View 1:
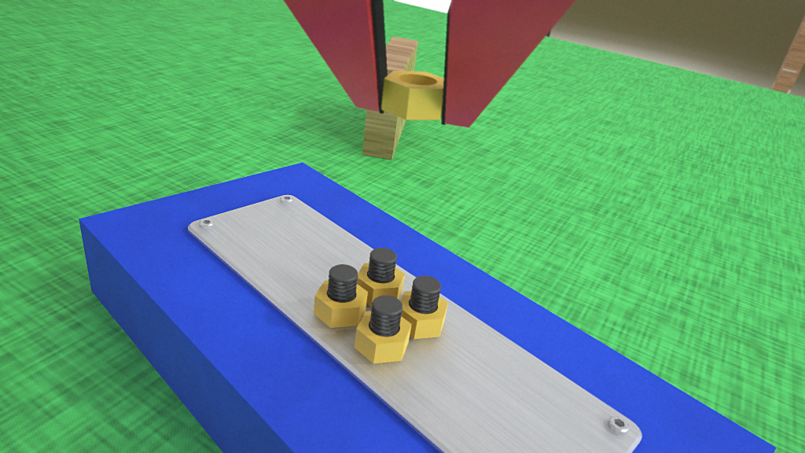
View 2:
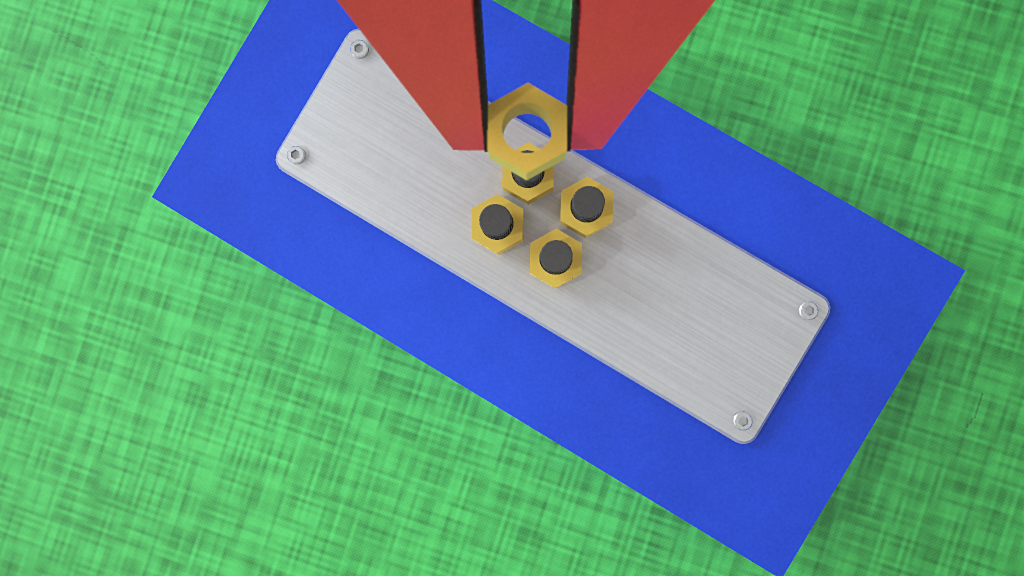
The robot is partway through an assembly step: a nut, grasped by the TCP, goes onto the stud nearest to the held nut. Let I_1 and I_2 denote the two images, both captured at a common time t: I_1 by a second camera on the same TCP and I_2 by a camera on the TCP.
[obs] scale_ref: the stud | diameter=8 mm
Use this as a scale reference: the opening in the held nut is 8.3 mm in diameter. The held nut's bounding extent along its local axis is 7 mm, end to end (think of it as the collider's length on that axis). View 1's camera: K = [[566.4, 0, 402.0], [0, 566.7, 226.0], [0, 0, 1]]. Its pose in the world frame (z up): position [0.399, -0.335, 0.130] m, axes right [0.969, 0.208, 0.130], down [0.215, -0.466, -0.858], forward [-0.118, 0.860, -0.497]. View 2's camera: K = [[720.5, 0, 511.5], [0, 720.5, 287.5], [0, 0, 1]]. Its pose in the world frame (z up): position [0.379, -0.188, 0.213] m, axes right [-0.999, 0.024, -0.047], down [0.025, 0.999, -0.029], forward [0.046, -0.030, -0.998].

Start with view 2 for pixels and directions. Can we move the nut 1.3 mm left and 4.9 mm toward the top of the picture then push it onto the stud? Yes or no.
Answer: Yes. It's already straight, so go ahead.
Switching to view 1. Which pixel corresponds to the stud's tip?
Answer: (387, 304)
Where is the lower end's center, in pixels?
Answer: (414, 110)
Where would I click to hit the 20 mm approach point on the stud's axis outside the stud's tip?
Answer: (397, 236)
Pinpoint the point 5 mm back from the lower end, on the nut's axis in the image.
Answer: (417, 87)
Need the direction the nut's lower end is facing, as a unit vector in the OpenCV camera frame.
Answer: [-0.10, 0.86, 0.49]
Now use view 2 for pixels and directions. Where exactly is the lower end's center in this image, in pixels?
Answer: (527, 137)
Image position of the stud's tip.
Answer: (527, 165)
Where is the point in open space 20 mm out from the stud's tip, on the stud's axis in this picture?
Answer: (524, 147)
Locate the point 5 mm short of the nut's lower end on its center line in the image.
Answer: (527, 130)
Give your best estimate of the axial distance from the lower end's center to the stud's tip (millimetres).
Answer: 49.1
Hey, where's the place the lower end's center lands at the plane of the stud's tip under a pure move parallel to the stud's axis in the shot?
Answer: (532, 186)
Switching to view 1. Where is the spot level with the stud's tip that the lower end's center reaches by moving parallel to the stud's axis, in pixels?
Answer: (387, 291)
